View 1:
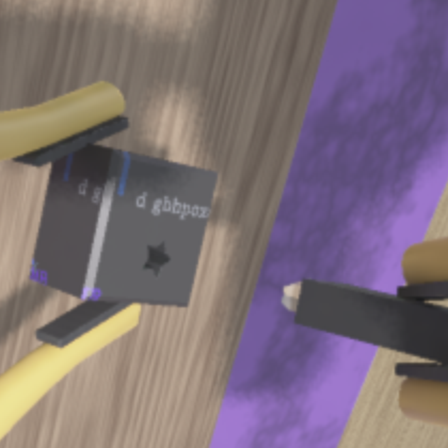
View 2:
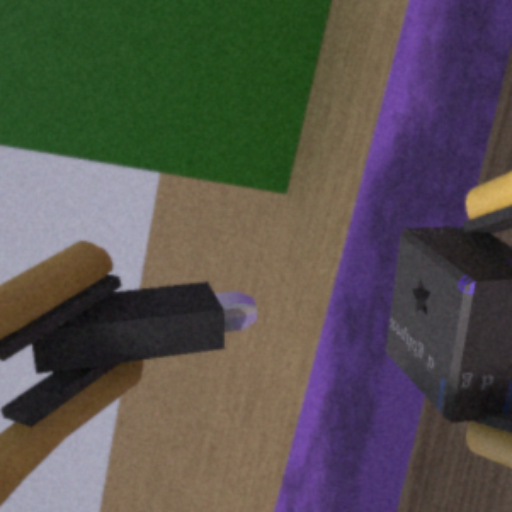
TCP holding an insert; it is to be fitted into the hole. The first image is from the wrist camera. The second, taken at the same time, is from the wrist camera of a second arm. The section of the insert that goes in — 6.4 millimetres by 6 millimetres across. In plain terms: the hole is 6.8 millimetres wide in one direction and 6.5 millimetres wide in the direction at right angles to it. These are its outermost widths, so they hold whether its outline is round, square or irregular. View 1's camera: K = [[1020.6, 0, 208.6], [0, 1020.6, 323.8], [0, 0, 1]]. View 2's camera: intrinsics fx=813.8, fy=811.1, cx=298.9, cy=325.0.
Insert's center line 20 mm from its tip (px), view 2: (129, 324)
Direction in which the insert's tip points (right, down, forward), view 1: [-0.71, -0.21, 0.67]
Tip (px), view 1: (288, 294)
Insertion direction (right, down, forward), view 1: [-0.70, -0.26, 0.66]

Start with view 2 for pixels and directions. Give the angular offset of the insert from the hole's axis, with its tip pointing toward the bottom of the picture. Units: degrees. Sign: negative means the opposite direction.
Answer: -3

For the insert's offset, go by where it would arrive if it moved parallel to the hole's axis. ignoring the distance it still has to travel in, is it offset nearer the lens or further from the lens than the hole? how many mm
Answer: further from the lens, 1.6 mm
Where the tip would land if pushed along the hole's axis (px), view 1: (163, 254)
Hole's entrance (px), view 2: (420, 297)
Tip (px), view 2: (254, 309)

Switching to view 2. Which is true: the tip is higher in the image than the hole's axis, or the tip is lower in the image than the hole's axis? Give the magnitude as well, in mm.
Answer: 0.2 mm lower
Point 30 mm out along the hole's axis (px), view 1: (286, 301)
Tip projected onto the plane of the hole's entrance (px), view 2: (416, 298)
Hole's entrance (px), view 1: (157, 258)
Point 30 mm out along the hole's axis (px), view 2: (250, 308)
